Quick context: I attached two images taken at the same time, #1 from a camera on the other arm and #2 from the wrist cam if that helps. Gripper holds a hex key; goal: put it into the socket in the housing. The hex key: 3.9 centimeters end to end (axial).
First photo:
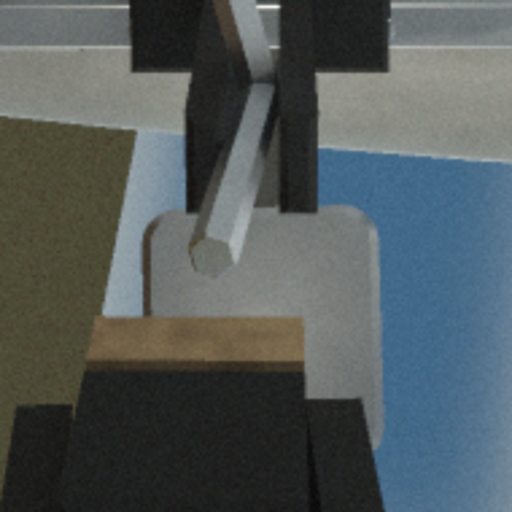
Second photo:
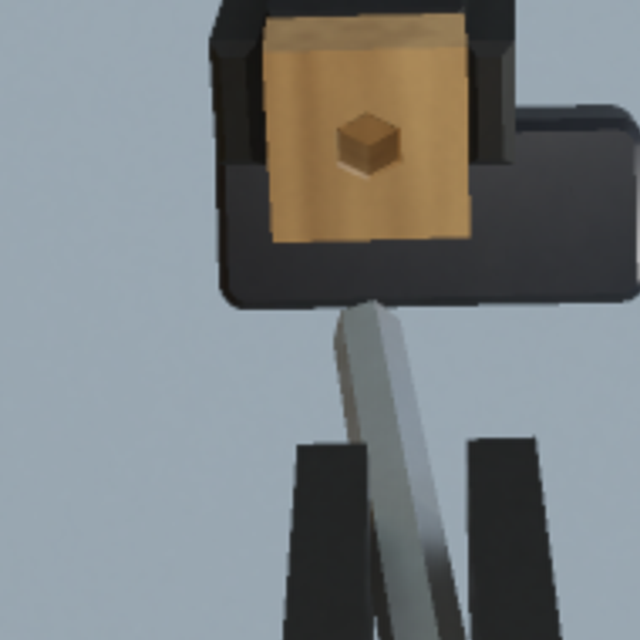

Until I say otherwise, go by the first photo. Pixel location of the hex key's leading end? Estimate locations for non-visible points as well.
[212, 256]

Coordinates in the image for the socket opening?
[200, 412]

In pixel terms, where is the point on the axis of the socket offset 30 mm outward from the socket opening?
[215, 235]

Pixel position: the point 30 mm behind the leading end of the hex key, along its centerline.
[253, 121]

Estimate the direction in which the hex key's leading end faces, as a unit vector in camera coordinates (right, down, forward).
[-0.14, 0.36, -0.92]

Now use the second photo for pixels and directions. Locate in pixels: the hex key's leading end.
[366, 327]

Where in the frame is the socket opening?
[367, 146]

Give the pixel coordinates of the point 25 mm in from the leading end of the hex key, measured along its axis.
[411, 583]

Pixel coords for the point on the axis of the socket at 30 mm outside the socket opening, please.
[365, 369]

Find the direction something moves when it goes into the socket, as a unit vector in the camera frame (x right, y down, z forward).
[-0.03, -0.40, 0.92]

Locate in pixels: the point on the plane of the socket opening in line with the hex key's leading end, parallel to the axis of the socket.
[368, 162]

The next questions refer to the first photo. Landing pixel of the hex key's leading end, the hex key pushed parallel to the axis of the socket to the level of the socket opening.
[200, 397]

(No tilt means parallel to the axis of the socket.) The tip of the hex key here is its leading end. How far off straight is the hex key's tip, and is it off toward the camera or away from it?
2°, away from the camera

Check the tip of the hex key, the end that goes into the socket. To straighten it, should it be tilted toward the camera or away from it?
Toward the camera

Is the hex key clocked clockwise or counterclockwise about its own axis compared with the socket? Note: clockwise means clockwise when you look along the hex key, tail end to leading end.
clockwise

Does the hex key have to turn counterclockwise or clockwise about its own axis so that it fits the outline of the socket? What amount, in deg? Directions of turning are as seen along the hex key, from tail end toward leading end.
counterclockwise, 15°

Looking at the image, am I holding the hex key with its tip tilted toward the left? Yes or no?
Yes

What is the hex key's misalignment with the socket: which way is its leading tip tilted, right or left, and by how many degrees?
Left, 6 degrees

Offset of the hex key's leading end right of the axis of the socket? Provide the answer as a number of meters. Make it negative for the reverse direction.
-0.0001

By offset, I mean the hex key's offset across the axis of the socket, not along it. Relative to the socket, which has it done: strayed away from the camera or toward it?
toward

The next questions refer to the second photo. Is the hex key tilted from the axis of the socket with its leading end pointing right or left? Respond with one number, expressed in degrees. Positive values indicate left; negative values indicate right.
6

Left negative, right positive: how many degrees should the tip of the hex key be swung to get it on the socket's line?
6°
